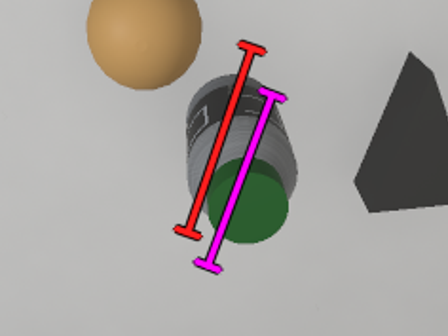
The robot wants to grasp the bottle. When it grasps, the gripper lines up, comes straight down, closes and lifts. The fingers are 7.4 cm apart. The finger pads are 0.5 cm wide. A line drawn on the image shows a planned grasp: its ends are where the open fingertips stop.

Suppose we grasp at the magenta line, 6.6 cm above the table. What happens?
It's held firmly, and lifts cleanly.
